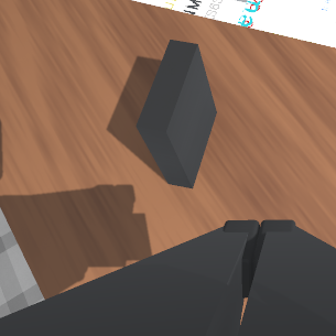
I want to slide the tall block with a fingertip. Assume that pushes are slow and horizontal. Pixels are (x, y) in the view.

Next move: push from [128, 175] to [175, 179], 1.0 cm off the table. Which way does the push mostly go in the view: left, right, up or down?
right

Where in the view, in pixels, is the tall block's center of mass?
[182, 118]

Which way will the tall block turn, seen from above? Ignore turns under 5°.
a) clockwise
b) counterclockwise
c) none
b
